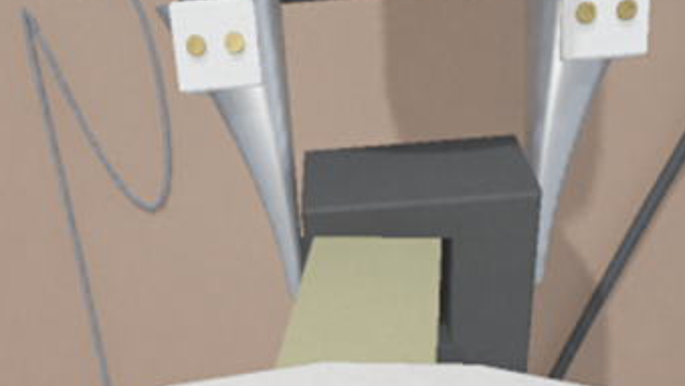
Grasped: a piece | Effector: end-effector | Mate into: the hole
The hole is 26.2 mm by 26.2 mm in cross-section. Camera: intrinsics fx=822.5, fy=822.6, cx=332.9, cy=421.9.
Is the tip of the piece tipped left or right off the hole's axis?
right
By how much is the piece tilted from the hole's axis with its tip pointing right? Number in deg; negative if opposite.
7
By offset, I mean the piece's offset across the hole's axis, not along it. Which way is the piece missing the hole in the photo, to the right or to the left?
It's missing it to the left.
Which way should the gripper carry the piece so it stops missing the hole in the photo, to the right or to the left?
It should carry it to the right.
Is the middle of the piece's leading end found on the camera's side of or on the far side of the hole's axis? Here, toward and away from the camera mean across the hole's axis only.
camera's side
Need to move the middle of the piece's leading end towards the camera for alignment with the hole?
no
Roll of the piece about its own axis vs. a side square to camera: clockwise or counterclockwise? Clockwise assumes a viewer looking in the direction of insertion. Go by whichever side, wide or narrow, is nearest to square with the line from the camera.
counterclockwise
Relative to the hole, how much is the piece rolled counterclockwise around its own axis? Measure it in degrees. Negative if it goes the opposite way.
-2
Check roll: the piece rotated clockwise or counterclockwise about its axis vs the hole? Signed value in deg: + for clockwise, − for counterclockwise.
2
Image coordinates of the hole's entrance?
(390, 298)
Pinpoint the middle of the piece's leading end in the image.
(377, 293)
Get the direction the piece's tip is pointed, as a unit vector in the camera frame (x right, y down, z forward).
[0.12, -0.63, 0.76]
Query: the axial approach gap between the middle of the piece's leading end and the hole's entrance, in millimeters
9.5
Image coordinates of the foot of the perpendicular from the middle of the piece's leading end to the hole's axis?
(392, 322)
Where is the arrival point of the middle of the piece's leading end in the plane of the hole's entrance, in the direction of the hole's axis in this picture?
(375, 270)
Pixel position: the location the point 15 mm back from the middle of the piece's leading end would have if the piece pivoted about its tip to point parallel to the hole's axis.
(381, 333)
